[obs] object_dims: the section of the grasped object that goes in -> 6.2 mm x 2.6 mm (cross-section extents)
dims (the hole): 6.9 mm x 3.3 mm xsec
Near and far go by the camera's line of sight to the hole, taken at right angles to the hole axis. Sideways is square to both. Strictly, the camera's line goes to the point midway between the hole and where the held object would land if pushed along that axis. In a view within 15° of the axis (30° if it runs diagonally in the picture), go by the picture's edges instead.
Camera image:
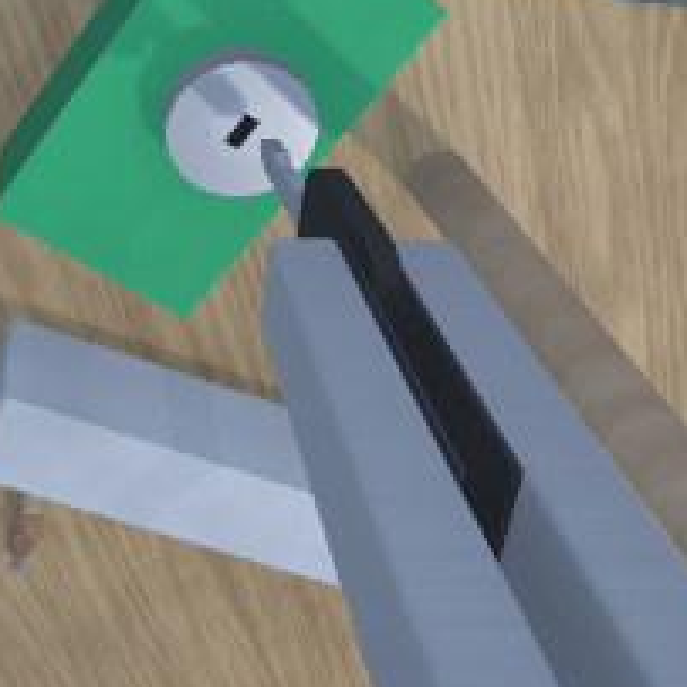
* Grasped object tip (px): [267, 143]
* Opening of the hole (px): [241, 131]
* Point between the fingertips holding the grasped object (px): [354, 283]
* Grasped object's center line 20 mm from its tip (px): [306, 213]
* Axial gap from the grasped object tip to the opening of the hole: 5.8 mm
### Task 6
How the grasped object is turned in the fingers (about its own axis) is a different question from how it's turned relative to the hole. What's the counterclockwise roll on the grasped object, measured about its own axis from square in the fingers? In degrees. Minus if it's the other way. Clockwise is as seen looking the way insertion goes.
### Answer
0
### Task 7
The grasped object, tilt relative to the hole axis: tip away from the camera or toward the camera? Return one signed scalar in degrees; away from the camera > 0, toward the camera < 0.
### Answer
-5
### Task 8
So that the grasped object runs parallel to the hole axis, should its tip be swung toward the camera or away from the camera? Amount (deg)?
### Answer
Away, 5 deg
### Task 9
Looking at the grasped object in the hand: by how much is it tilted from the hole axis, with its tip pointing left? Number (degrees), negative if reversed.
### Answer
3
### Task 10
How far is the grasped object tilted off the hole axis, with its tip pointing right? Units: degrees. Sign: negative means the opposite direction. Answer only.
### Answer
-3
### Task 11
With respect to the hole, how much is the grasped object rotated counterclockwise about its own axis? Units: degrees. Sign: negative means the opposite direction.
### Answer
33
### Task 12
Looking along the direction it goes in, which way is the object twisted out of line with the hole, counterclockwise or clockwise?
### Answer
It's twisted 33° counterclockwise out of line.
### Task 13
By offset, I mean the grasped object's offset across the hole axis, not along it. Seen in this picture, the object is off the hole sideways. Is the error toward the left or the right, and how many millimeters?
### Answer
Toward the right, 3.3 mm
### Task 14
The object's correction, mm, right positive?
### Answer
-3.3 mm
